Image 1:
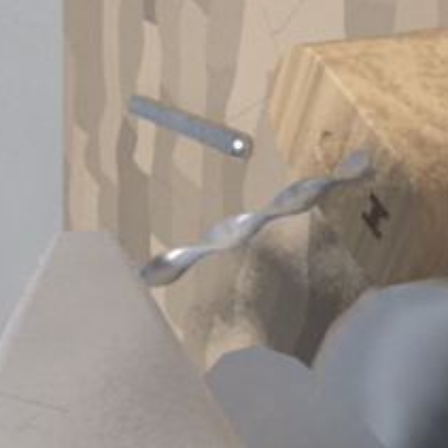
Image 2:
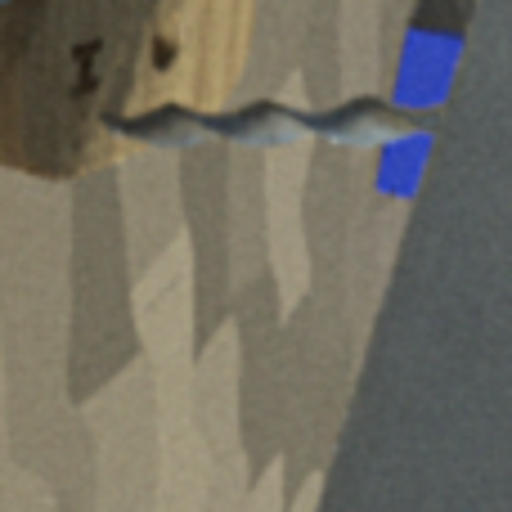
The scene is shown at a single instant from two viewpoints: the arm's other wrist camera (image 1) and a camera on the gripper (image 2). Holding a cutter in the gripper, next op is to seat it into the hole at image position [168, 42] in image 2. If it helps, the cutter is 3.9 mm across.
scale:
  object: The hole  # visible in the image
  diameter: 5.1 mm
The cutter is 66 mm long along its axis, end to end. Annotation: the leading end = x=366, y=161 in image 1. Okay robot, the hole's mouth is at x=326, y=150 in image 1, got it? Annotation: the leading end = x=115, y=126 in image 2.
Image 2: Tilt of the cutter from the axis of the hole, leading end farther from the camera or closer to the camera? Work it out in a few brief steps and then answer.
If it were straight, the cutter would be seen about 60° from end-on
It's seen about 47° from end-on
Its back end leans 60 - 47 = 13° closer to the camera, so its leading end points farther from the camera
Answer: farther
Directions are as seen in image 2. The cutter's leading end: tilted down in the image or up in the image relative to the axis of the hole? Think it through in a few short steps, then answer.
Leading end at x=115, y=126
30 mm back along its center line: x=408, y=119
If it were straight, that would be at x=433, y=212
The difference has a component of 85.3 px up in the image
At about 12.98 px/mm, that's 85.3 / 12.98 = 6.6 mm
Its back end leans asin(6.6 / 30) = 13° that way, so its leading end points down in the image
Answer: down
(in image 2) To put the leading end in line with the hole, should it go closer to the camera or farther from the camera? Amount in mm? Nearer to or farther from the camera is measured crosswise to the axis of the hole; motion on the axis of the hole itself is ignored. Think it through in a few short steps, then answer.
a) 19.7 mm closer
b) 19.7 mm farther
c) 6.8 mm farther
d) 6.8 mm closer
Image 2: leading end at x=115, y=126, hole at x=168, y=42
Image 1: leading end at x=366, y=161, hole at x=326, y=150
Let g be the gap along the axis, d the offset away from image 2's camera, and s the offset downward in image 2
s ≈ 8.3 mm
In image 2 it looks -2.8 mm out along the axis: 0.87 g + 0.49 d - 0.02 s = -2.8
In image 1 it looks 2.3 mm across the axis (down is positive): -0.89 d - 0.45 s = 2.3
Solving: g = 0.8 mm, d = -6.8 mm
Answer: c
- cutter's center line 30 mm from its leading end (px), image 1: x=163, y=269
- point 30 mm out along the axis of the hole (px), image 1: x=122, y=182
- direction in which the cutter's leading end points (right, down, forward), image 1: [0.87, -0.44, 0.21]
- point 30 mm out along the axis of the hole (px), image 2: x=474, y=117
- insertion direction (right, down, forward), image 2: [-0.94, -0.23, 0.26]
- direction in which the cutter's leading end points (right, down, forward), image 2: [-0.89, 0.01, 0.46]
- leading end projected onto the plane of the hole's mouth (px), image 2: x=108, y=124
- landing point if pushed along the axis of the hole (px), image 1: x=371, y=161
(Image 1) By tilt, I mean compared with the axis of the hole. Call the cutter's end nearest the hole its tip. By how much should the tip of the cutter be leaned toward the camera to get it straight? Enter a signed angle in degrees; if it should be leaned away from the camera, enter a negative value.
-6°
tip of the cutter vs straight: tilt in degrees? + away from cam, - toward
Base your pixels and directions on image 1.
-6°
